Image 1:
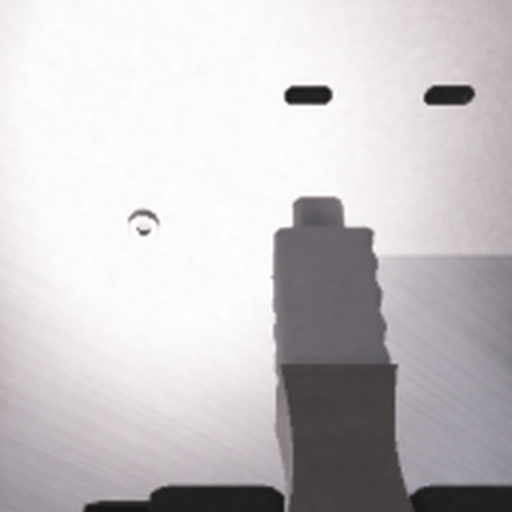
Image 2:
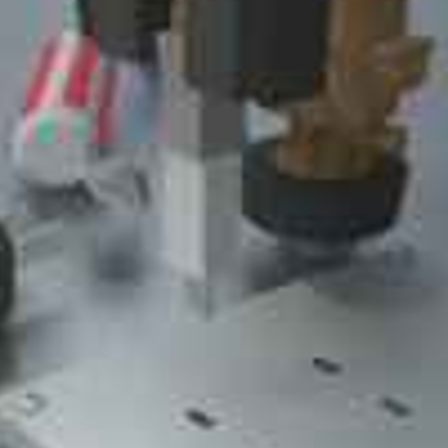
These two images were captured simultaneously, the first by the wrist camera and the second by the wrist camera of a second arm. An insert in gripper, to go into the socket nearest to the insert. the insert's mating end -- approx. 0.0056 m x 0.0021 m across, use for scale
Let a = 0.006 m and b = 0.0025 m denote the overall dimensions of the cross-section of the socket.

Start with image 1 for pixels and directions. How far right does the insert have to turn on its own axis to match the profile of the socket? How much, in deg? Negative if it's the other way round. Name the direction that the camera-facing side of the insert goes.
0

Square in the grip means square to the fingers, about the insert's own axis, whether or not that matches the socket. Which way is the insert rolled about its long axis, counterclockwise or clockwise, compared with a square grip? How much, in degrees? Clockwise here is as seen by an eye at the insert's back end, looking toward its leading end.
0°
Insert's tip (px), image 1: (316, 204)
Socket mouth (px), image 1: (308, 95)
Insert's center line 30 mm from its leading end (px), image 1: (335, 433)
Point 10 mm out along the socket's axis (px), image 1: (312, 149)
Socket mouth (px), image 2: (199, 418)
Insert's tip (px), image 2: (200, 310)
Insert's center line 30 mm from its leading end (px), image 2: (203, 119)
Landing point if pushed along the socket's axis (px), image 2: (199, 418)
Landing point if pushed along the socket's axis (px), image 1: (308, 95)

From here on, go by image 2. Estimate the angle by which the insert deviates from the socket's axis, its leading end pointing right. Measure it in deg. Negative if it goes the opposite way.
0
